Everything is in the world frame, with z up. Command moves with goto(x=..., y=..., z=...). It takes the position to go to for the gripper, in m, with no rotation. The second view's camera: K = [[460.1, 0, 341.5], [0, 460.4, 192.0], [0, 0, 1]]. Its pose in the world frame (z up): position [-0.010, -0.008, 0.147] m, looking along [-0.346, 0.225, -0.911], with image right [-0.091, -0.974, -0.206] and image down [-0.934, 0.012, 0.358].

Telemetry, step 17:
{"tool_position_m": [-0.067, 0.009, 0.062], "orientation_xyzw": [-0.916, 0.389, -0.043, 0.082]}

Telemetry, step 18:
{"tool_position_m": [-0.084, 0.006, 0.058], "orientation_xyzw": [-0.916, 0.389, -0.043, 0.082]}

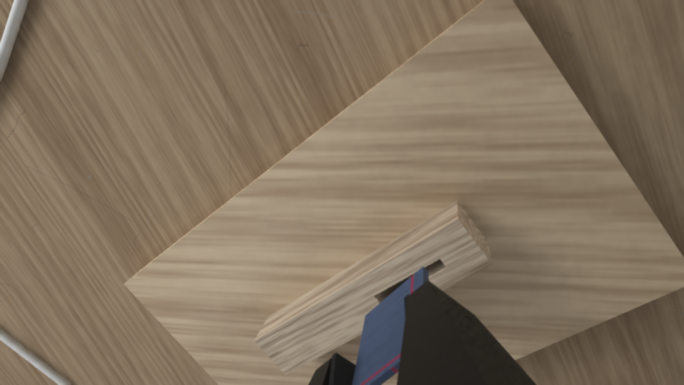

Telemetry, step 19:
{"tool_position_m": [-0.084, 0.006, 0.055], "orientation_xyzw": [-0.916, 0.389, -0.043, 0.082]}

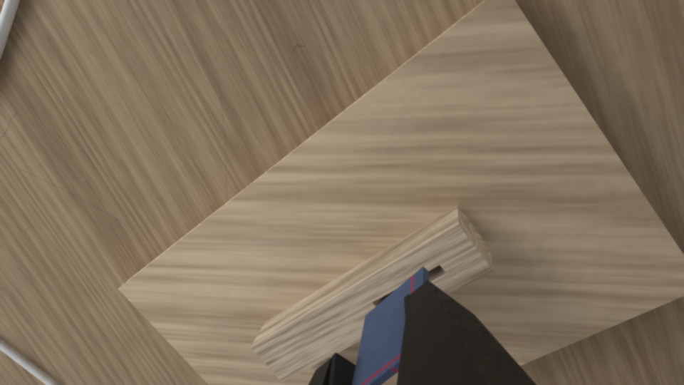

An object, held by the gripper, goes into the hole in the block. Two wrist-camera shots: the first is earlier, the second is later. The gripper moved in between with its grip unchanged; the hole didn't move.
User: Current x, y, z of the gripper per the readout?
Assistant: [-0.084, 0.006, 0.055]
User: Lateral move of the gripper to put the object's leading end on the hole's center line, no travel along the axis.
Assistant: goto(x=-0.088, y=0.003, z=0.055)
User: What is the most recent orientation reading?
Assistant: [-0.916, 0.389, -0.043, 0.082]
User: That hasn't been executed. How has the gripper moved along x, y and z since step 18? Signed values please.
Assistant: [0.000, 0.000, -0.003]
